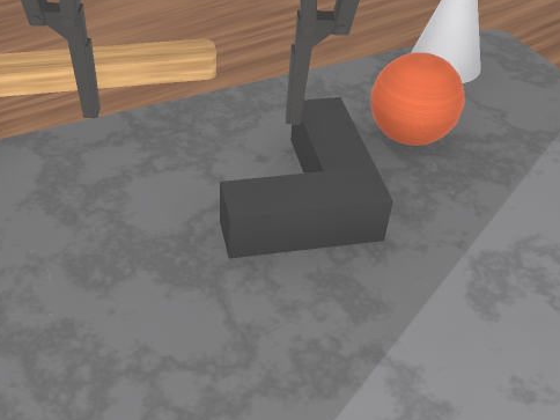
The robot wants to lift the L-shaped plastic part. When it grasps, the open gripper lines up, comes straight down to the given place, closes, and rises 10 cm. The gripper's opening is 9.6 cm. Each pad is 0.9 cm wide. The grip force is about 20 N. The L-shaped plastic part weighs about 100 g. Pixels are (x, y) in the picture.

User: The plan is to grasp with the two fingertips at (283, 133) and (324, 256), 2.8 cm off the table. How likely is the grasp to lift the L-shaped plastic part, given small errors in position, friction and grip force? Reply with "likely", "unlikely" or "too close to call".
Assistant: too close to call
